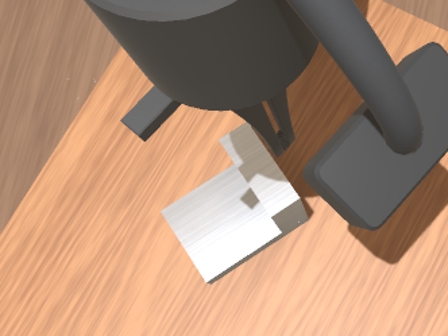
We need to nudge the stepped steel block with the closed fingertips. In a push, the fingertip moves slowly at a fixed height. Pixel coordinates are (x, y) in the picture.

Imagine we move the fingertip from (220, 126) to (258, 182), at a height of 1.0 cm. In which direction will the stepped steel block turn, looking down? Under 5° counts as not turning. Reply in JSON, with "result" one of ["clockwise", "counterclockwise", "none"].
{"result": "clockwise"}

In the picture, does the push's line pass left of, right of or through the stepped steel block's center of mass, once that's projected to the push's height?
Right of it

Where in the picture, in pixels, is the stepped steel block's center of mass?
(249, 198)

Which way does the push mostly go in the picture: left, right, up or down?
down
